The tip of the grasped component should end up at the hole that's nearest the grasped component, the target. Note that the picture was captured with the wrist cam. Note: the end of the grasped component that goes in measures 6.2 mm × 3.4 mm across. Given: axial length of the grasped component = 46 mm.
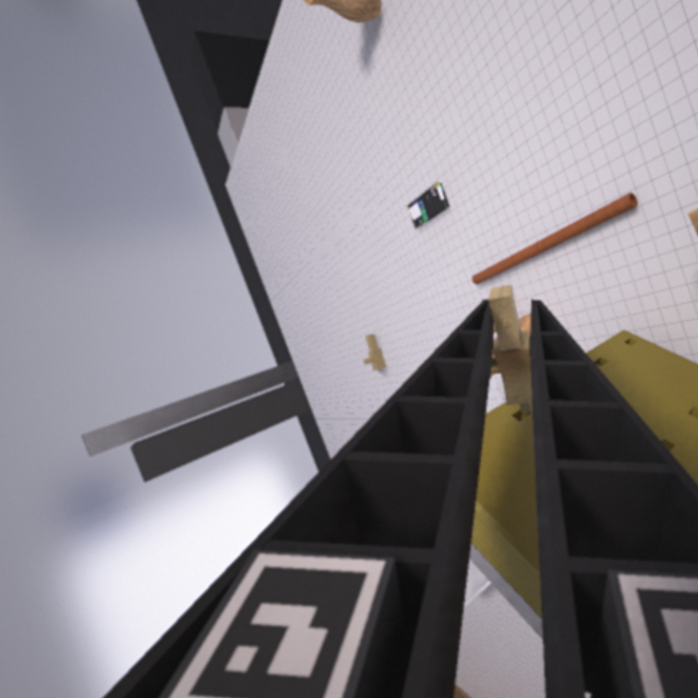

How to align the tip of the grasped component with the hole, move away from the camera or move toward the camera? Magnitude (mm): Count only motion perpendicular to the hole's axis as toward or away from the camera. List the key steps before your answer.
Leading end at [526, 407], hole at [521, 414]
Gap along the axis ≈ 8.9 mm
Pushed straight in, it lands at [523, 425]
Its miss has a component of 10.6 px toward the camera
Scale that way ≈ 1.81 px/mm
Offset = 10.6 / 1.81 = 5.9 mm
Final answer: Away, 5.9 mm
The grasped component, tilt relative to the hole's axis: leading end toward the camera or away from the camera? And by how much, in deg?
Toward, 1°
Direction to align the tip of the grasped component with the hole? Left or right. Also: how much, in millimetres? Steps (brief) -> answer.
Leading end at [526, 407], hole at [521, 414]
Gap along the axis ≈ 8.9 mm
Pushed straight in, it lands at [523, 425]
Its miss has a component of 3.6 px right
Scale that way ≈ 2.67 px/mm
Offset = 3.6 / 2.67 = 1.3 mm
Final answer: Left, 1.3 mm
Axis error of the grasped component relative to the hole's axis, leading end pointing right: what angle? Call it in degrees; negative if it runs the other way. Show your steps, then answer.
Leading end at [526, 407]
30 mm back along its center line: [509, 334]
If it were straight, that would be at [537, 336]
The difference has a component of 27.6 px left
At about 3.04 px/mm, that's 27.6 / 3.04 = 9.1 mm
Its tail end leans asin(9.1 / 30) = 18° that way, so its leading end points right
Final answer: 18
